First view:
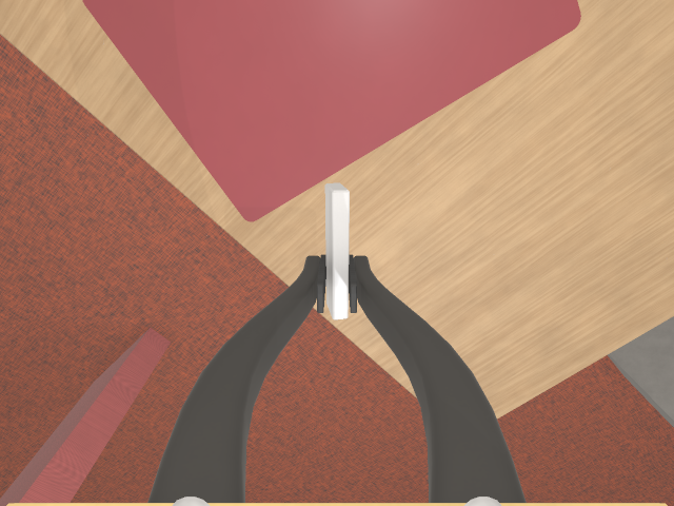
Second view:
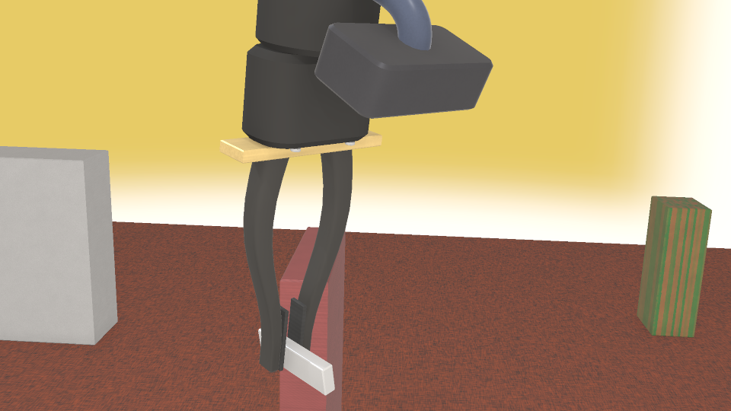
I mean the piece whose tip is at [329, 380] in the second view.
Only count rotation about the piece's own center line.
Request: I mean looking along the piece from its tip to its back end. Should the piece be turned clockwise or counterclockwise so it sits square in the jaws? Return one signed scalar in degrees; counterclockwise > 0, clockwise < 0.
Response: -12
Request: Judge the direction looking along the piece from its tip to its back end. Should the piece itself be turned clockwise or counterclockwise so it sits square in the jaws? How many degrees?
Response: Clockwise, 12 degrees
